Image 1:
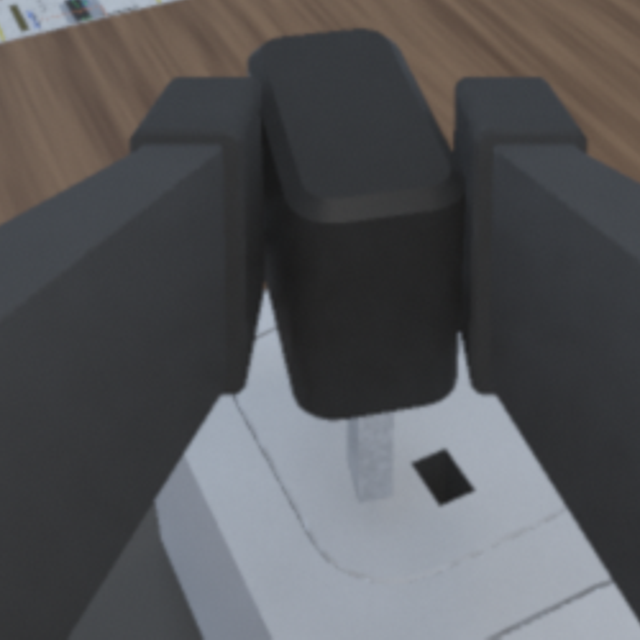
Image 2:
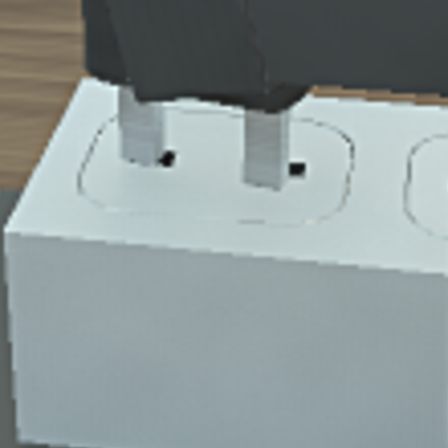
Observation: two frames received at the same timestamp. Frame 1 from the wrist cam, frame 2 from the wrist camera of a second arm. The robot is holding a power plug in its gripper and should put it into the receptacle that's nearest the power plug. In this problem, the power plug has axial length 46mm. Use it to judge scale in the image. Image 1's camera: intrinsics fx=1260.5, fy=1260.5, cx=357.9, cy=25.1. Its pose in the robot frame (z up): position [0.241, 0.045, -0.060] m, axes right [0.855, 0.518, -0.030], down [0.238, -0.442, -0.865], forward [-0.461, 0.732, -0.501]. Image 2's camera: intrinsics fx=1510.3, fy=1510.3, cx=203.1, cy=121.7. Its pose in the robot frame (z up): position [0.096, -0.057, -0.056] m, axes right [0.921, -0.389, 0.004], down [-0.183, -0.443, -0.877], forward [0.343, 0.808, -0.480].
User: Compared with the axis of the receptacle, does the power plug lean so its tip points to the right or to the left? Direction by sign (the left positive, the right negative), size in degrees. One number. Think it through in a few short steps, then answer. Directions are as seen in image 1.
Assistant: Tip at (349,413)
30 mm back along its center line: (348,221)
If it were straight, that would be at (341,226)
The difference has a component of 7.9 px to the right
At about 8.78 px/mm, that's 7.9 / 8.78 = 0.9 mm
Its tail end leans asin(0.9 / 30) = 2° that way, so its tip points to the left
Answer: 2

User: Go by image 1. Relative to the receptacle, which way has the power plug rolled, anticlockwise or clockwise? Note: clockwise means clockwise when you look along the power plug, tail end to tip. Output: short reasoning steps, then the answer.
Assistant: Across its tip, its midline runs from (334,416) to (365,411)
Matched to the receptacle, that would run from (335,419) to (364,408)
So it's rolled about 14° clockwise
Answer: clockwise

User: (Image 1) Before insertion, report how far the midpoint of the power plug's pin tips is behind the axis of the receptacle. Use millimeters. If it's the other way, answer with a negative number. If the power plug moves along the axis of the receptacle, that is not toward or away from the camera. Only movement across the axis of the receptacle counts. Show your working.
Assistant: Image 1: tip at (349,413), receptacle at (399,414)
Image 2: tip at (203,171), receptacle at (217,163)
Let g be the gap along the axis, d the offset away from image 1's camera, and s the offset to the right in image 1
s ≈ -6.3 mm
In image 1 it looks 0.2 mm out along the axis: 0.68 g + 0.73 d + 0.02 s = 0.2
In image 2 it looks -2.4 mm across the axis (right is positive): -0.83 d + 0.56 s = -2.4
Solving: g = 1.9 mm, d = -1.4 mm
Answer: -1.4

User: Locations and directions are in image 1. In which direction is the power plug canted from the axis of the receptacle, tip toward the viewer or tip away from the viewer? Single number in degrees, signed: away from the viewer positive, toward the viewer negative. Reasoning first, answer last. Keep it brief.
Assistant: If it were straight, the power plug would be seen about 43° from end-on
It's seen about 44° from end-on
Its tail end leans 44 - 43 = 1° away from the viewer, so its tip points toward the viewer
Answer: -1

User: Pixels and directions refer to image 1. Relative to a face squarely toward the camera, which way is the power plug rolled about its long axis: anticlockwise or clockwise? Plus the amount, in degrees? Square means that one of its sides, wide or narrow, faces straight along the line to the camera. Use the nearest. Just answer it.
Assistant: 12 degrees anticlockwise

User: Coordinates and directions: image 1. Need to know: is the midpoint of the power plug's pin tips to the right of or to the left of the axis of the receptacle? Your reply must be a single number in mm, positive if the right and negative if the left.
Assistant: -6.3

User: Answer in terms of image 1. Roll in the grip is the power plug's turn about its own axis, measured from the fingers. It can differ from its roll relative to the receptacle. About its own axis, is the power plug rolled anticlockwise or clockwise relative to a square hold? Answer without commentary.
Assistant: anticlockwise
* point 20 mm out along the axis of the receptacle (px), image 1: (397,295)
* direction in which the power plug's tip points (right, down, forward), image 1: [0.00, 0.88, 0.48]
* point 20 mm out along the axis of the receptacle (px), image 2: (218,56)
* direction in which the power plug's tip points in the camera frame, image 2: [0.00, 0.90, 0.44]
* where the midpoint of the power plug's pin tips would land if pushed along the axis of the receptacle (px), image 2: (203,181)
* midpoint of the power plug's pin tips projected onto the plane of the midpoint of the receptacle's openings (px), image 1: (350,424)
